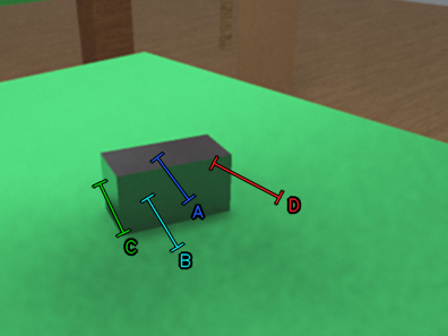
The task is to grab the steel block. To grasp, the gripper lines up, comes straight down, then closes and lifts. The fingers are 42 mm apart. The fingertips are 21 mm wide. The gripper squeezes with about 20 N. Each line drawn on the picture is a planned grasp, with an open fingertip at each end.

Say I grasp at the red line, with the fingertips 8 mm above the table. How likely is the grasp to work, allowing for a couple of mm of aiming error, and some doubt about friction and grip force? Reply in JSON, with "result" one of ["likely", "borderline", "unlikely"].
{"result": "unlikely"}
